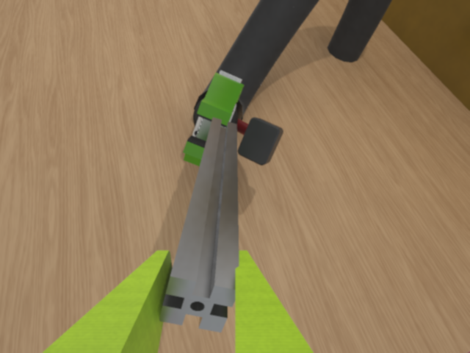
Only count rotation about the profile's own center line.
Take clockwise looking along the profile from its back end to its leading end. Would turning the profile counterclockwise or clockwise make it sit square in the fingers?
counterclockwise
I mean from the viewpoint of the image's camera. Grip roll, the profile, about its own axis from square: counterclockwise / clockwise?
clockwise
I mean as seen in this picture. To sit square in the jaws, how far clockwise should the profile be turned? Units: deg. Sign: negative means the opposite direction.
-17
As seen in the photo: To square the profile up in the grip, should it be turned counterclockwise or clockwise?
counterclockwise
